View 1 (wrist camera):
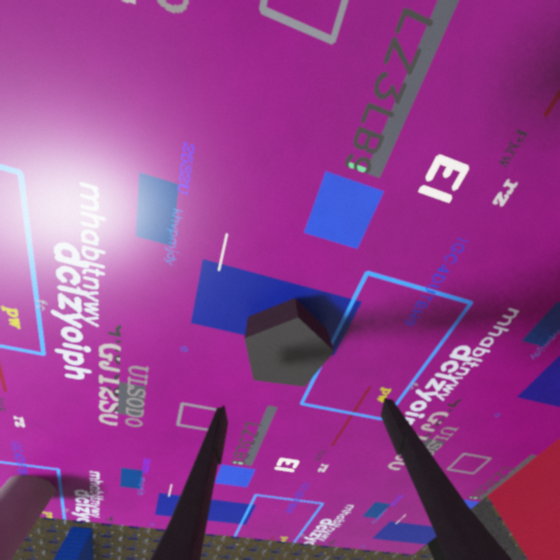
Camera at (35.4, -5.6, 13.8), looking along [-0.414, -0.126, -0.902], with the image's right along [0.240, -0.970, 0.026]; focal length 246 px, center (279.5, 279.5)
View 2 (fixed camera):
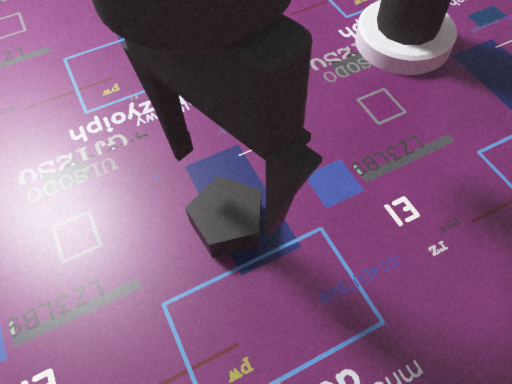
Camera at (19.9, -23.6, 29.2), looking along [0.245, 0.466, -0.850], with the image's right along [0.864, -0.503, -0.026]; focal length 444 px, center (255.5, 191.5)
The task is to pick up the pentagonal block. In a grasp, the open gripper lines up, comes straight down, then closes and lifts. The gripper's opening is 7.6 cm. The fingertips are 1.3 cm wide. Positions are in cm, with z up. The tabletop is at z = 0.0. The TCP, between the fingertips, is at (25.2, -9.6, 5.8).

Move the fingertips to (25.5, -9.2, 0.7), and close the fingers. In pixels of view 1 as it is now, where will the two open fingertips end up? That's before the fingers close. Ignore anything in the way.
(233, 339) and (347, 333)

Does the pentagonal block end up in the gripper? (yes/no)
yes

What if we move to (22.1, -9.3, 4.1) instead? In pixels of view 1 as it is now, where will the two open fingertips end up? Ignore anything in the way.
(218, 421) and (345, 414)

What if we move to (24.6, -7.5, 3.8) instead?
(192, 383) and (328, 376)
